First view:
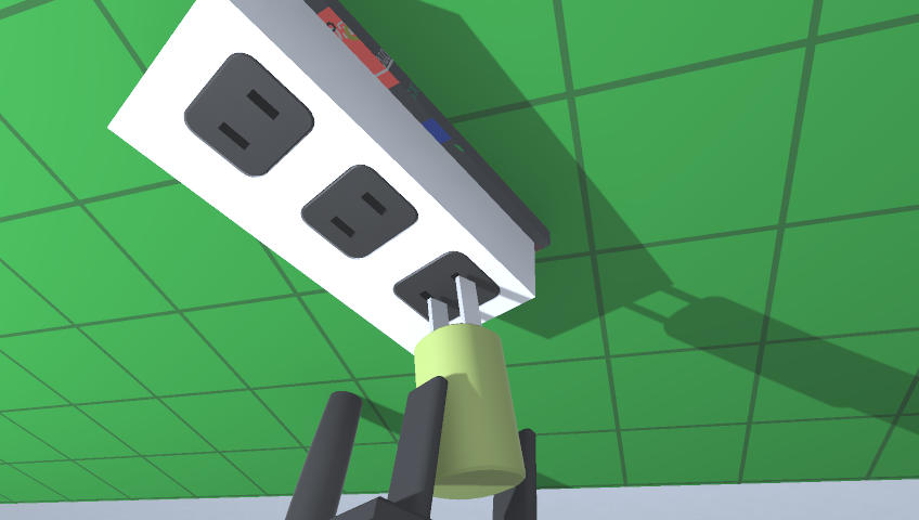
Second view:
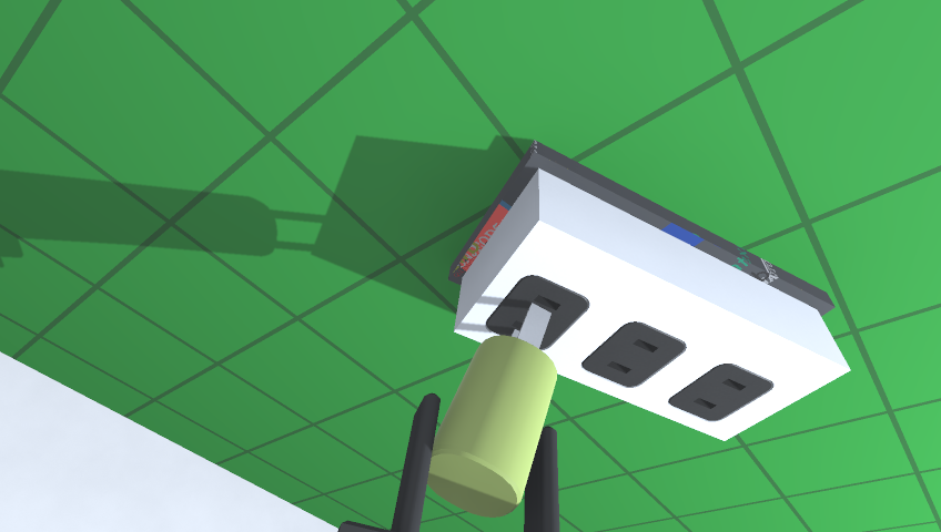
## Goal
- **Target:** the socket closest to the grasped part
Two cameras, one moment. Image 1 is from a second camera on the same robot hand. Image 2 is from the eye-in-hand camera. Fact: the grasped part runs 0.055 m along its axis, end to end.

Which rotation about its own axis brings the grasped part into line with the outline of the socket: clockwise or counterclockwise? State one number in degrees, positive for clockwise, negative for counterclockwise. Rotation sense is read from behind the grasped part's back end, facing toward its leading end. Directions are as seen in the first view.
+7
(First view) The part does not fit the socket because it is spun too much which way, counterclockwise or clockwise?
counterclockwise
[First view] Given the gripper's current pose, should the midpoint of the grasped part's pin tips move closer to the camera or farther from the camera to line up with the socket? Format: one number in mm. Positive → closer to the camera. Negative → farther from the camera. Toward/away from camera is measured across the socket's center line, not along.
-2
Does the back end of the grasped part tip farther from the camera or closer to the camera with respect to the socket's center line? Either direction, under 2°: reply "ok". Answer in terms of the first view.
farther
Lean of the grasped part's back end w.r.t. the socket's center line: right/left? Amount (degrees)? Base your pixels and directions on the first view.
right, 13°
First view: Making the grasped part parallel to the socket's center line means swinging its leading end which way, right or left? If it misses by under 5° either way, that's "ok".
right
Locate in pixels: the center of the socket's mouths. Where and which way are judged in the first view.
(446, 290)
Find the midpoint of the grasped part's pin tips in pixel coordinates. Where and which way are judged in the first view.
(450, 290)
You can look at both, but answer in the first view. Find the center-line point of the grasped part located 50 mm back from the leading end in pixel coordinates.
(472, 464)
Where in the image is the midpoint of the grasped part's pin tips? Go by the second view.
(532, 321)
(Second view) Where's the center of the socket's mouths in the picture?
(535, 315)
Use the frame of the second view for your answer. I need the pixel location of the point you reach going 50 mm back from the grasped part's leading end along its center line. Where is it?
(475, 468)
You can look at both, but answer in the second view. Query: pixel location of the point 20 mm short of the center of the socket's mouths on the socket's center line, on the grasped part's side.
(535, 370)
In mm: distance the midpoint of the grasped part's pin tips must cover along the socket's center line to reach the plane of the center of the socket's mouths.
1 mm
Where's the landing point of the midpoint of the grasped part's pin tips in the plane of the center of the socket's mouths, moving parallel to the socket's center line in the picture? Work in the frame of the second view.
(532, 319)
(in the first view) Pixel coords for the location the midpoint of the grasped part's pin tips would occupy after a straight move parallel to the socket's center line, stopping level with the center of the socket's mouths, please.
(451, 288)
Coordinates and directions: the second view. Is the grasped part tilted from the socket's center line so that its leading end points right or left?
right
